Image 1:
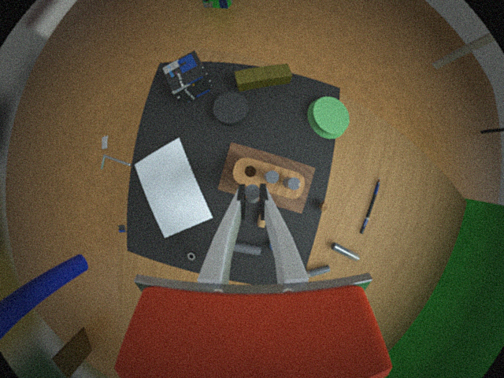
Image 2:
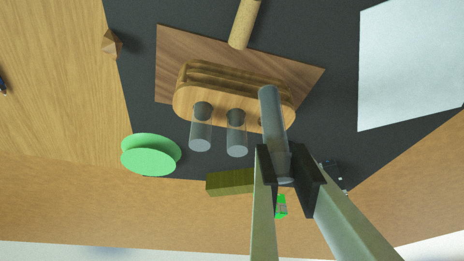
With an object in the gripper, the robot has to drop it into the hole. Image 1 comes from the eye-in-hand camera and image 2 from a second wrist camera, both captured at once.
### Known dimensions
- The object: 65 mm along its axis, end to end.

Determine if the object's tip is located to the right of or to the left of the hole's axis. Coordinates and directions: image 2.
Right
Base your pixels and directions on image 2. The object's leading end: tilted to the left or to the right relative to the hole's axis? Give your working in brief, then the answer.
Leading end at [268, 90]
50 mm back along its center line: [277, 155]
If it were straight, that would be at [279, 147]
The difference has a component of 3.1 px to the left
At about 1.74 px/mm, that's 3.1 / 1.74 = 1.8 mm
Its rear end leans asin(1.8 / 50) = 2° that way, so its leading end points to the right
Answer: Right
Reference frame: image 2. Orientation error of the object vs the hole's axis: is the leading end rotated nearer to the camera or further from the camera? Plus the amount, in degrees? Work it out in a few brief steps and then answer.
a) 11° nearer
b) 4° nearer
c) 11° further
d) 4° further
If it were straight, the object would be seen about 41° from end-on
It's seen about 52° from end-on
Its rear end leans 52 - 41 = 11° further from the camera, so its leading end points nearer to the camera
Answer: a
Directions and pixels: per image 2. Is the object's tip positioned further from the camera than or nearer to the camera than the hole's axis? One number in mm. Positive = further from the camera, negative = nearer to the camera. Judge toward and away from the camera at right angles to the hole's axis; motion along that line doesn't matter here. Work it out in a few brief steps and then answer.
Leading end at [268, 90], hole at [266, 121]
Gap along the axis ≈ 3.0 mm
Pushed straight in, it lands at [267, 87]
Its miss has a component of 32.3 px nearer to the camera
Scale that way ≈ 0.92 px/mm
Offset = 32.3 / 0.92 = 35.1 mm
Answer: -35.1
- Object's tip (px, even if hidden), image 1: [253, 197]
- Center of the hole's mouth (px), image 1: [250, 171]
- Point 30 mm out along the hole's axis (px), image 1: [250, 170]
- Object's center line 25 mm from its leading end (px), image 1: [252, 195]
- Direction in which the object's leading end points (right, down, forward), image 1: [0.03, 0.08, 1.00]
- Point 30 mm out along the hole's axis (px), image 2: [271, 150]
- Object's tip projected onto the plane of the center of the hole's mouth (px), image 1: [253, 197]
